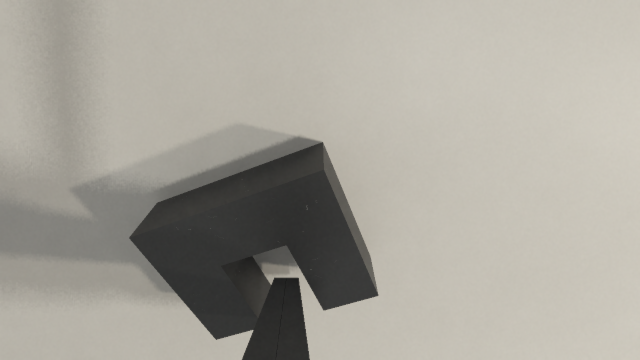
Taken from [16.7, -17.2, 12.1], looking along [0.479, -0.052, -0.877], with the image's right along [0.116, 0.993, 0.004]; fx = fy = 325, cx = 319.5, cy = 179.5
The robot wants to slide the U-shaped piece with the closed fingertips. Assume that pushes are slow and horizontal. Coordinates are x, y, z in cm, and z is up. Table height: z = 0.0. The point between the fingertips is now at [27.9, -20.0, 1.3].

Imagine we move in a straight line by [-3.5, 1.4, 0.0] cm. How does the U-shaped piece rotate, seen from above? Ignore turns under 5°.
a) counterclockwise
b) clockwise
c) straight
a
